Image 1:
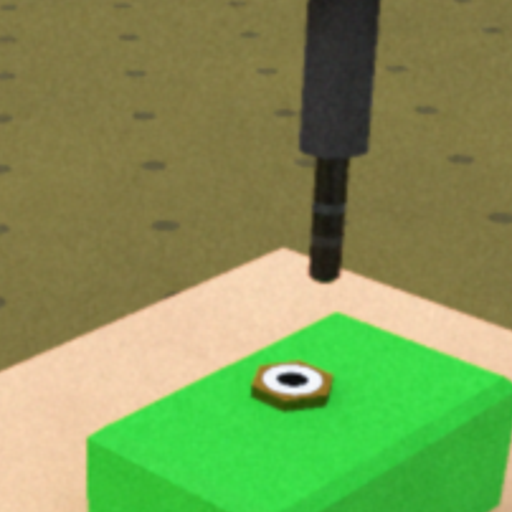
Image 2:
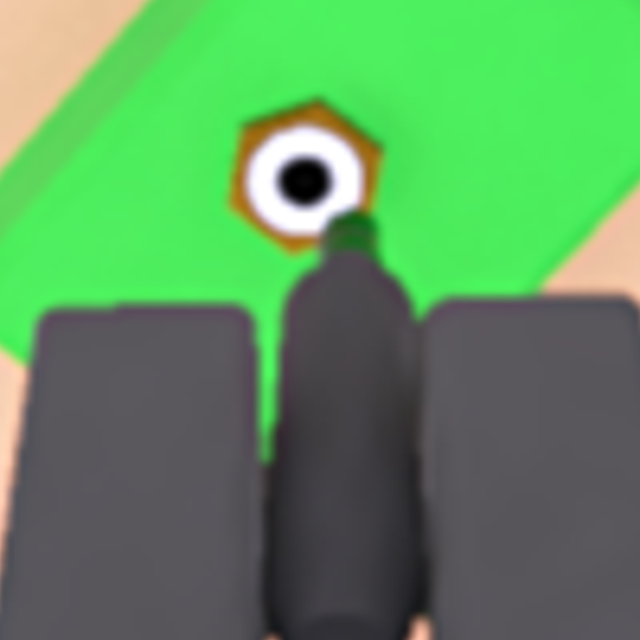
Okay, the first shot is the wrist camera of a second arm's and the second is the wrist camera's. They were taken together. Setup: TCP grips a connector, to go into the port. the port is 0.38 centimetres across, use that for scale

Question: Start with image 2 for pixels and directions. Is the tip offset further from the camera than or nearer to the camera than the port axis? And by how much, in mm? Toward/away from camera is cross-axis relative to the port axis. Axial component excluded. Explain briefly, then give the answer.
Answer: Image 2: tip at (350, 233), port at (305, 181)
Image 1: tip at (323, 279), port at (292, 379)
Let g be the gap along the axis, d the offset away from image 2's camera, and s the offset to the right in image 2
s ≈ 2.6 mm
In image 2 it looks 2.8 mm out along the axis: 0.39 g + 0.92 d - 0.02 s = 2.8
In image 1 it looks 10.9 mm out along the axis: 0.88 g - 0.47 d + 0.02 s = 10.9
Solving: g = 11.4 mm, d = -1.7 mm
Answer: 1.7 mm nearer
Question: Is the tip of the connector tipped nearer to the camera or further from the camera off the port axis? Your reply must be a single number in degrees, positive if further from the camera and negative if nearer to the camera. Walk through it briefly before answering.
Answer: If it were straight, the connector would be seen about 24° from end-on
It's seen about 19° from end-on
Its rear end leans 24 - 19 = 5° nearer to the camera, so its tip points further from the camera
Answer: +5
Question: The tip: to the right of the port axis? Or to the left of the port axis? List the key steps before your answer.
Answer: Tip at (350, 233), port at (305, 181)
Gap along the axis ≈ 11.4 mm
Pushed straight in, it lands at (349, 154)
Its miss has a component of 44.0 px to the right
Scale that way ≈ 17.07 px/mm
Offset = 44.0 / 17.07 = 2.6 mm
Answer: right
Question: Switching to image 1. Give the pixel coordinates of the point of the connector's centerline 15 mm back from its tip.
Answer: (334, 139)
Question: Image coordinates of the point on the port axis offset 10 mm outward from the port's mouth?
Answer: (299, 297)
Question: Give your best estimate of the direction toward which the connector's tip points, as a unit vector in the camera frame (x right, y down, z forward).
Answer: [0.01, 0.87, 0.50]
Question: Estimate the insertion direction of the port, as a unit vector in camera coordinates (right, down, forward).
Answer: [0.01, 0.82, 0.57]
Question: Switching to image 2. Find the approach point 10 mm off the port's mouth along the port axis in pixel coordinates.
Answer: (303, 251)
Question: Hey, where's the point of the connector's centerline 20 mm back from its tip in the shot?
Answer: (347, 364)
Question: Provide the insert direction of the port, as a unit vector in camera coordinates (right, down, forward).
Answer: [0.01, -0.40, 0.92]
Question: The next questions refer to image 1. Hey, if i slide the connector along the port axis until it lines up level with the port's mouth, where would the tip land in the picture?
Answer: (315, 373)
